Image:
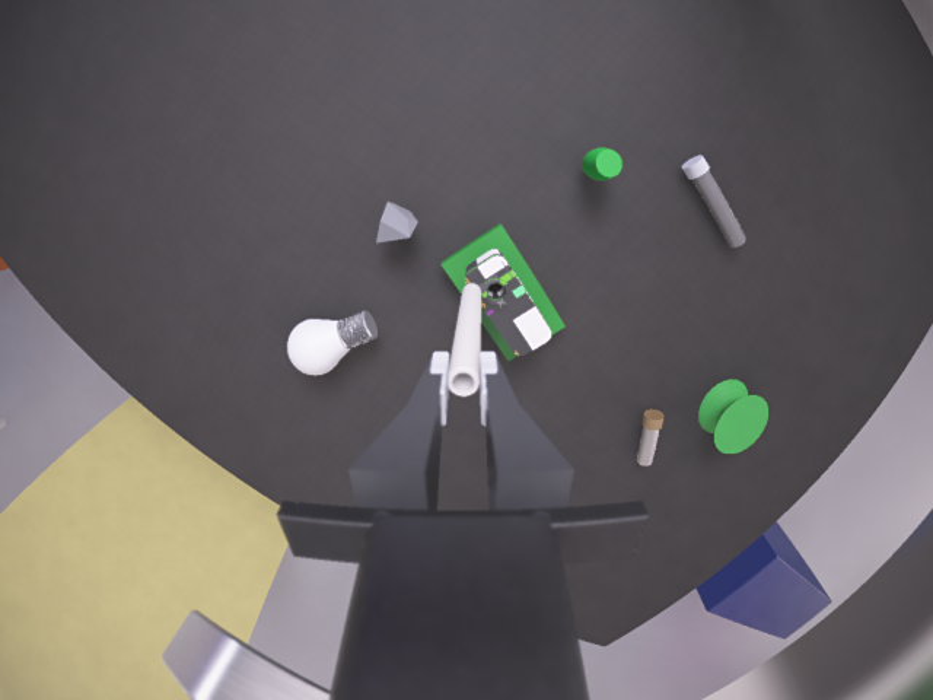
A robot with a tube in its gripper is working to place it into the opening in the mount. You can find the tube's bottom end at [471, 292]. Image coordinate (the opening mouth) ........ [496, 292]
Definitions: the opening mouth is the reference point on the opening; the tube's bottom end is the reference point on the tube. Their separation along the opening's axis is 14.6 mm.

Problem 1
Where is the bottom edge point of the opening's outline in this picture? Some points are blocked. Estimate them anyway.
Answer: [496, 301]
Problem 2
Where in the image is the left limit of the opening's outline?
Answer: [487, 292]
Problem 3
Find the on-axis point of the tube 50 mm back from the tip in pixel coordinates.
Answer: [469, 316]
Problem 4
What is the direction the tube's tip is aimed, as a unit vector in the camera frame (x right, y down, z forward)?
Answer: [0.04, -0.39, 0.92]
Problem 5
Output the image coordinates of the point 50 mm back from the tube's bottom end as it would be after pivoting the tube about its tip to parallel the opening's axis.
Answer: [472, 314]
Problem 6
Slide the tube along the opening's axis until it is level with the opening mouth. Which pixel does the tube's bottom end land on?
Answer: [471, 287]
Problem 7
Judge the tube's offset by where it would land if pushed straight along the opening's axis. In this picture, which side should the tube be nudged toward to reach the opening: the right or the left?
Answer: It should be nudged toward the right.
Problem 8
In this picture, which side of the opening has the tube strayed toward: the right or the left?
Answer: It has strayed toward the left.
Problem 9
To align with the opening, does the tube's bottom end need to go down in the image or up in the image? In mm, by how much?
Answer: Down, 3.4 mm
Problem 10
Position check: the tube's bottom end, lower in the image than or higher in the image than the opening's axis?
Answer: Higher
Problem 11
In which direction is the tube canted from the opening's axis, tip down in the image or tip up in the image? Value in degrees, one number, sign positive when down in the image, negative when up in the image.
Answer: -1
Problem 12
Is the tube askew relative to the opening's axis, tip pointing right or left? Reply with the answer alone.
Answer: Right
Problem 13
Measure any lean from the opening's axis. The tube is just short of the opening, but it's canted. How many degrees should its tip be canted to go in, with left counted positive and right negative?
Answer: +2°
